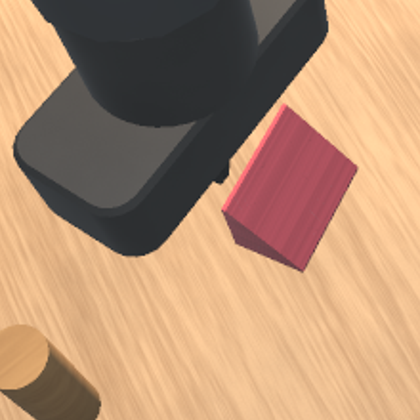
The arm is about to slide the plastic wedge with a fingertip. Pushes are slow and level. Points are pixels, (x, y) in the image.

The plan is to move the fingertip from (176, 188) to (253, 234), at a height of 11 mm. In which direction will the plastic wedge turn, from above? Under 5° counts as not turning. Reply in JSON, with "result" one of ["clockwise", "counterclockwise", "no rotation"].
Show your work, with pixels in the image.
In the image, it goes mostly right.
The center of mass is at (284, 189).
The push's line passes below the center of mass.
Pushing right, below the center of mass, turns it counterclockwise.
Answer: {"result": "counterclockwise"}
